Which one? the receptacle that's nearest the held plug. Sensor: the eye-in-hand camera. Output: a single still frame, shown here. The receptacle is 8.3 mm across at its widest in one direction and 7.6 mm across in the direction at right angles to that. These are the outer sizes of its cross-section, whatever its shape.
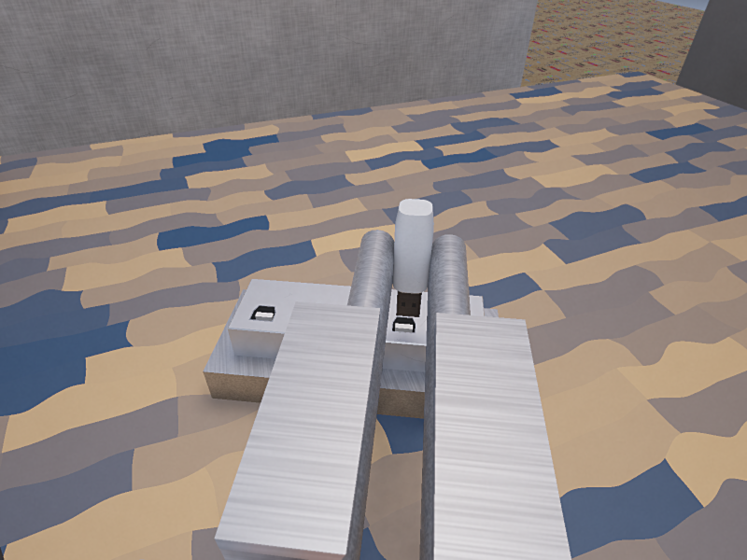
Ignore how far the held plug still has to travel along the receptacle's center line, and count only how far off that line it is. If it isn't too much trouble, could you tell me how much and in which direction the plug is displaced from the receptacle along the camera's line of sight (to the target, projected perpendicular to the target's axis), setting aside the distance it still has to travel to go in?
5 mm toward the camera

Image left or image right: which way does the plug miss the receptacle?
Image right
